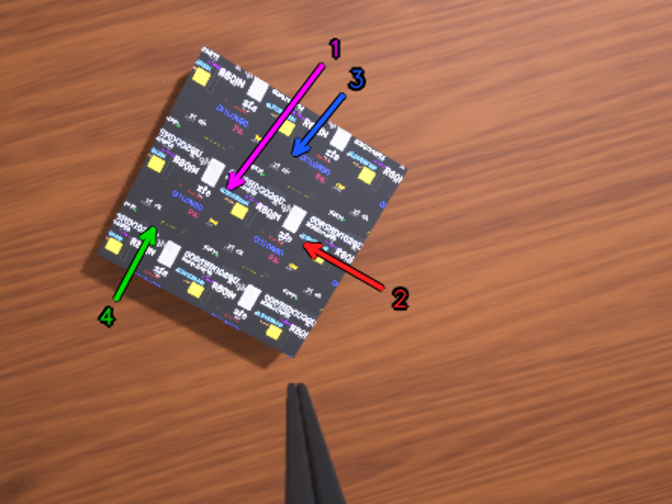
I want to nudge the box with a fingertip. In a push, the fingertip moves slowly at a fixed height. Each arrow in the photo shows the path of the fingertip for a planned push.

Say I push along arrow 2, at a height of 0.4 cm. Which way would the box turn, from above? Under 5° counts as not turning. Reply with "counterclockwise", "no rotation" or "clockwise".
no rotation
